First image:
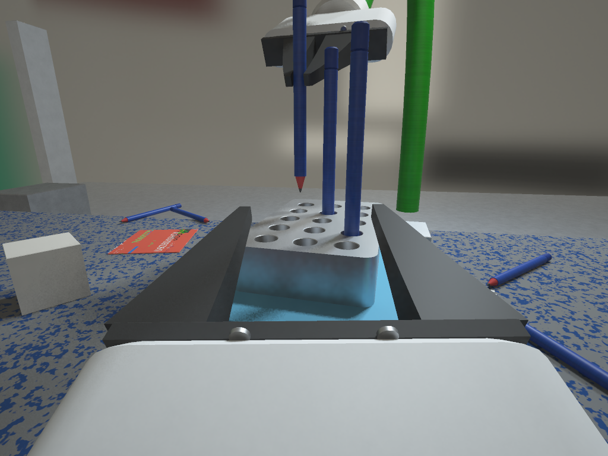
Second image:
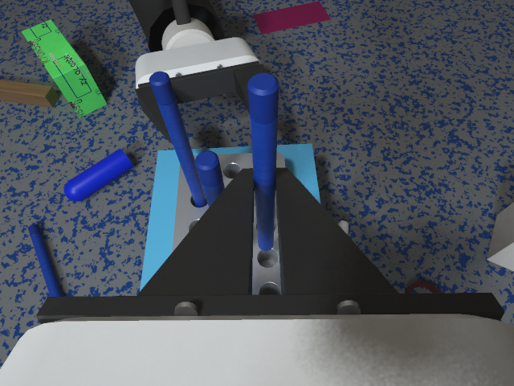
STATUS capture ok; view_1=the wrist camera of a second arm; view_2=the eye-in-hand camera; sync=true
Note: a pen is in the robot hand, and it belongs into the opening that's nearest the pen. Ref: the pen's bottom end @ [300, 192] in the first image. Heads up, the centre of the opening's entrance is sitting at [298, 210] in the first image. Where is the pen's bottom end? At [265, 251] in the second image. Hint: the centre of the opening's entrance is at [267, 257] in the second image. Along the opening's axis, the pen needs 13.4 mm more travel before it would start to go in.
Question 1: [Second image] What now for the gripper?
It's lined up and straight, so slide it straight in.
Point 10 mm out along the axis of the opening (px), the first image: [298, 197]
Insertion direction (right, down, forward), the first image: [0.00, 0.96, 0.29]
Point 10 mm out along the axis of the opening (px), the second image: [267, 251]
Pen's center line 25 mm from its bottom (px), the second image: [265, 233]
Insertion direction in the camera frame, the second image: [0.03, 0.50, 0.86]
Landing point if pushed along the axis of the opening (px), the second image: [266, 259]
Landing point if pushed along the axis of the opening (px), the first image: [300, 210]
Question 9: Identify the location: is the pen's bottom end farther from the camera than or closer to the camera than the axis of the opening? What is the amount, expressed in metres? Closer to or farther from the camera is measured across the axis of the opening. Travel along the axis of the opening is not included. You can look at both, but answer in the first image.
0.0007 m farther
